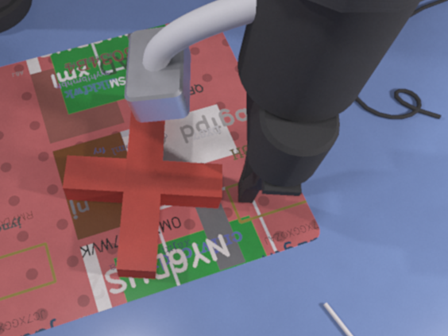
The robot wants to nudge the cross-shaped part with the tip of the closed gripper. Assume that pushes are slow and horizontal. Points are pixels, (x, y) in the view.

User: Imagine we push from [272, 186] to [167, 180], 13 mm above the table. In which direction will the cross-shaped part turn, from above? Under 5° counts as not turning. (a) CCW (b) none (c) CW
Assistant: b
